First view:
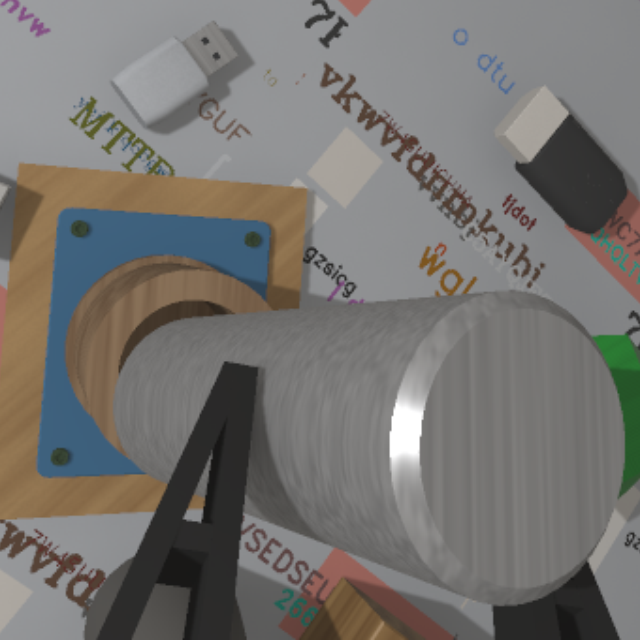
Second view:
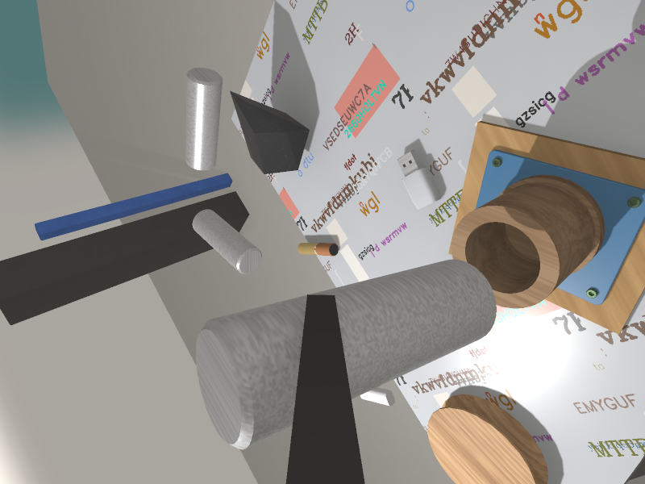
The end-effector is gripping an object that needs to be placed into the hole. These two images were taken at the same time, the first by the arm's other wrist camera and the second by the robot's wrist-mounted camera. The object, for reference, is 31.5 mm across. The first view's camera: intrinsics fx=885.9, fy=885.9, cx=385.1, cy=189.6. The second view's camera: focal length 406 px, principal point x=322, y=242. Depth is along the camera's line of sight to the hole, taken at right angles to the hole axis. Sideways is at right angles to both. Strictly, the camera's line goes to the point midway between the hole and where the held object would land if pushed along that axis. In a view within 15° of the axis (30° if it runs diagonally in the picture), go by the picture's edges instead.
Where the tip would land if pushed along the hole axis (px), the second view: x=499, y=269
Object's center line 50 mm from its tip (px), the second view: x=362, y=333
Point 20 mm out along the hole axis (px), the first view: x=208, y=385
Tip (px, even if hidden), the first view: x=192, y=399
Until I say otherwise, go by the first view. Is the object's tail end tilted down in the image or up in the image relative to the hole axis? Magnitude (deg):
Up, 7°
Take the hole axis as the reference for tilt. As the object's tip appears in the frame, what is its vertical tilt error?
Tip tilted down
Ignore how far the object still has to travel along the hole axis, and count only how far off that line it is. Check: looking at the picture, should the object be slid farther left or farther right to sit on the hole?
Farther right
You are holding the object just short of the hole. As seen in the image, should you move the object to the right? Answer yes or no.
Yes
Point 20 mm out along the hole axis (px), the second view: x=475, y=276
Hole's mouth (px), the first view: x=191, y=370
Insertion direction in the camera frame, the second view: [0.74, -0.33, 0.59]
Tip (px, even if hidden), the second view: x=460, y=299
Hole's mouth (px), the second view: x=500, y=258
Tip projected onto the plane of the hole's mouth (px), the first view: x=167, y=375
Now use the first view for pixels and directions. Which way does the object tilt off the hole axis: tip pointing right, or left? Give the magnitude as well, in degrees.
Left, 10°
